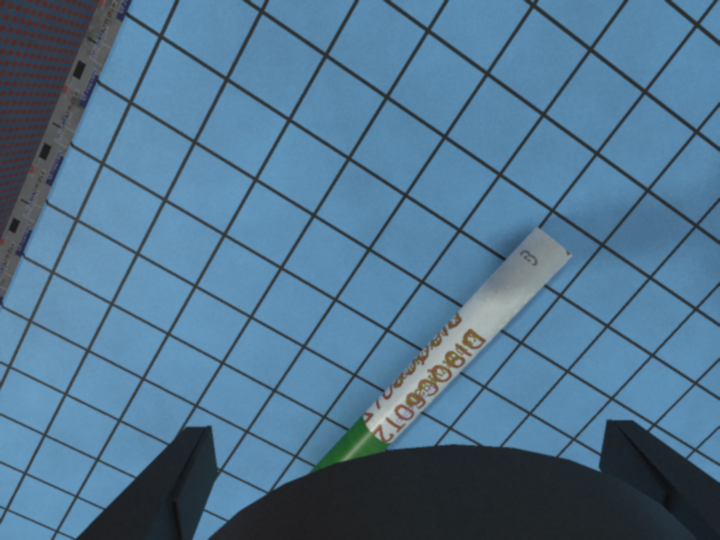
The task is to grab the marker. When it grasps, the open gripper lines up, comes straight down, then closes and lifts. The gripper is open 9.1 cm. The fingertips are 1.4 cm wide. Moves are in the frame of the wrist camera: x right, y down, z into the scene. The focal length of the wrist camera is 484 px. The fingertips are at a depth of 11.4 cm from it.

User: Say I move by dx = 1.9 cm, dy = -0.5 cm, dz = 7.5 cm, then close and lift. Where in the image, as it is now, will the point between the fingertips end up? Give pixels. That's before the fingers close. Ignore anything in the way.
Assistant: [438, 363]

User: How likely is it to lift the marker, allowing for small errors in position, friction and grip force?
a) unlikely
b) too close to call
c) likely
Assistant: b
